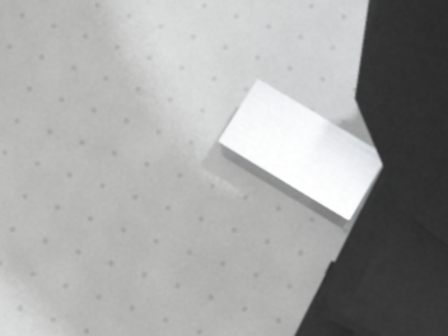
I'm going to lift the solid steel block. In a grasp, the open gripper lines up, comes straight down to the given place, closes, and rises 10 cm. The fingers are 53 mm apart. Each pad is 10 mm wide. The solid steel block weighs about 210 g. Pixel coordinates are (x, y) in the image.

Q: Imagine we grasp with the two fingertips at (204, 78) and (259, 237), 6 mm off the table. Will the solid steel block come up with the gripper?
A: No.
